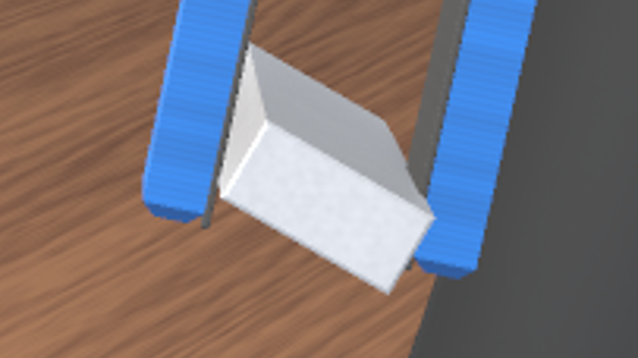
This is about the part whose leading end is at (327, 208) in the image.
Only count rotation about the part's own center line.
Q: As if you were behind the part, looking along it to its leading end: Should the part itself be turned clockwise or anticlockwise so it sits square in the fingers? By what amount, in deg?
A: 18.5° clockwise
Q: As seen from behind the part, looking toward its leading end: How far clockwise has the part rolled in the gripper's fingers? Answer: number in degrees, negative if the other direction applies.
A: -18.5
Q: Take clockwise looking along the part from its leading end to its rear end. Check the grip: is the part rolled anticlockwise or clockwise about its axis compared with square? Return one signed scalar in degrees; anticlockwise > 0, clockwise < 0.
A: -18.5
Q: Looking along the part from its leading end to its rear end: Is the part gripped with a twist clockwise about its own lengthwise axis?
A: Yes
